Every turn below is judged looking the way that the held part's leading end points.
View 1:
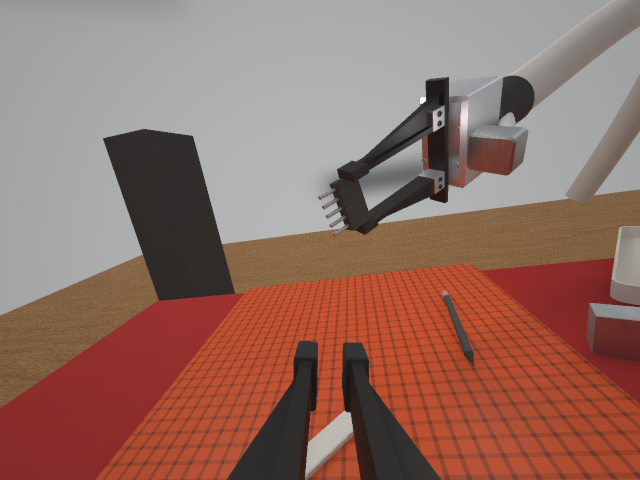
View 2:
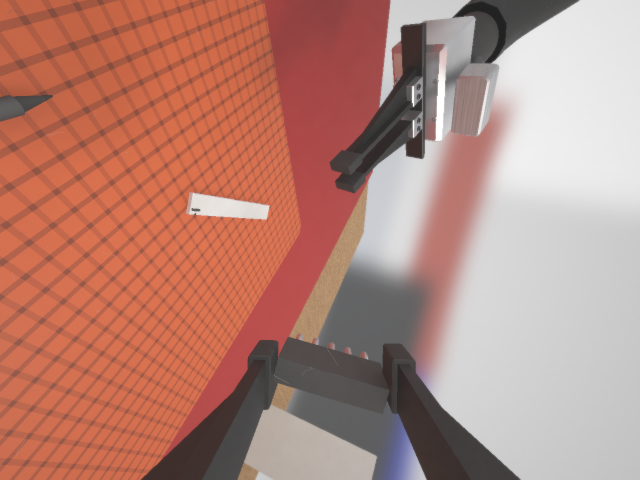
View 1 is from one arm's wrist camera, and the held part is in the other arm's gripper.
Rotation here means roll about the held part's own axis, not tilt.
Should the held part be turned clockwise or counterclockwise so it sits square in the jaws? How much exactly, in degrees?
13.7 degrees counterclockwise
